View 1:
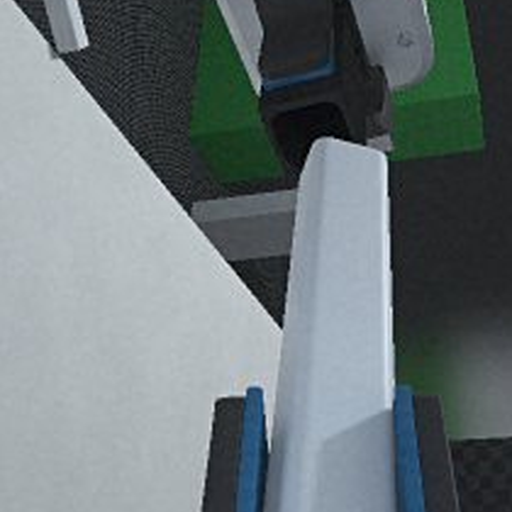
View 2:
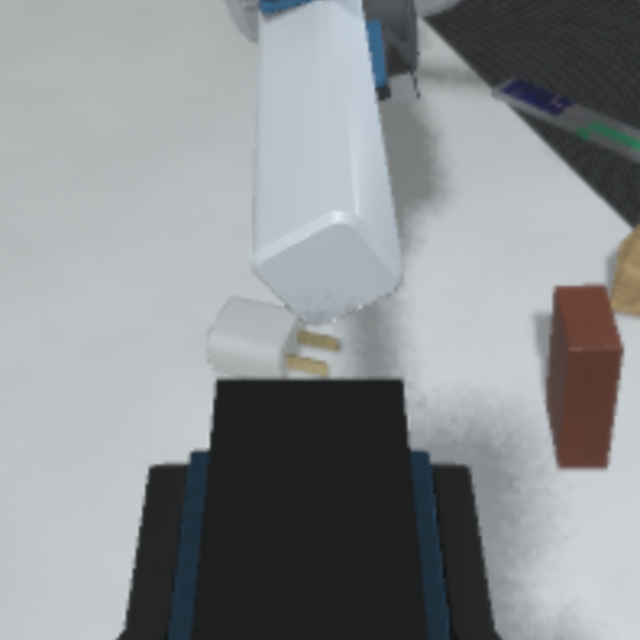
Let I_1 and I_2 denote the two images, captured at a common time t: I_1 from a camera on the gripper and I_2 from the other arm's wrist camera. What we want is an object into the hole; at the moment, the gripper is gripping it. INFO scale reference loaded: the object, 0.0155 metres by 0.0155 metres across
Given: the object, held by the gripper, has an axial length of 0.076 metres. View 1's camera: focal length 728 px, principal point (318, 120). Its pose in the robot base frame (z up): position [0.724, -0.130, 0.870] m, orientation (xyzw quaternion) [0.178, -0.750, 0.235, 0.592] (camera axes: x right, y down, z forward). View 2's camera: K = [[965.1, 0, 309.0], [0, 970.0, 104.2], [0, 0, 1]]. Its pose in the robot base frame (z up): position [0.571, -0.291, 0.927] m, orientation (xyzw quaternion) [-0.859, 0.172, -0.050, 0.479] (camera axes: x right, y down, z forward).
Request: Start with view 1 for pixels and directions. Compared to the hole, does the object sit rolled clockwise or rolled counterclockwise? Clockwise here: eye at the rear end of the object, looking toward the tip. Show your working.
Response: Across its tip, its midline runs from (311, 160) to (373, 176)
Matched to the hole, that would run from (311, 174) to (374, 161)
So it's rolled about 34° clockwise
=> Clockwise
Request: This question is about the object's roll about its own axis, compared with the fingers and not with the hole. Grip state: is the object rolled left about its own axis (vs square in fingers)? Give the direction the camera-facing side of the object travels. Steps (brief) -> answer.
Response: Across its tip, its midline runs from (311, 160) to (373, 176)
Square in the fingers, that would run from (309, 167) to (375, 169)
So it's rolled about 17° right
=> No
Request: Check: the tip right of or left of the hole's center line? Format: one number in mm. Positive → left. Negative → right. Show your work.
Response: Tip at (342, 168), hole at (312, 136)
Gap along the axis ≈ 17.0 mm
Pushed straight in, it lands at (342, 120)
Its miss has a component of 29.4 px right
Scale that way ≈ 4.44 px/mm
Offset = 29.4 / 4.44 = 6.6 mm
=> -6.6
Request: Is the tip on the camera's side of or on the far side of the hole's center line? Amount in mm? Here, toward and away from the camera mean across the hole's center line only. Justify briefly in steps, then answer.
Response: View 1: tip at (342, 168), hole at (312, 136)
View 2: tip at (328, 276), hole at (309, 434)
Let g be the gap along the axis, d the offset away from view 1's camera, and s the offset to the right in view 1
s ≈ 6.6 mm
In view 1 it looks 6.2 mm out along the axis: 0.6 g + 0.8 d - 0.03 s = 6.2
In view 2 it looks 18.3 mm out along the axis: 0.81 g - 0.19 d + 0.56 s = 18.3
Solving: g = 16.9 mm, d = -4.7 mm
=> 4.7 mm to the camera's side
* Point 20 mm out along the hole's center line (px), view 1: (309, 194)
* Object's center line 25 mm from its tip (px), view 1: (338, 261)
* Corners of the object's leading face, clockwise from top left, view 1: (320, 135), (384, 152), (363, 198), (302, 183)
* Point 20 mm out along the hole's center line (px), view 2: (309, 303)
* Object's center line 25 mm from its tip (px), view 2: (320, 156)
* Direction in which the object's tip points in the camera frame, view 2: [0.03, 0.55, -0.84]
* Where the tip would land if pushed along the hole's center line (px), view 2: (330, 389)
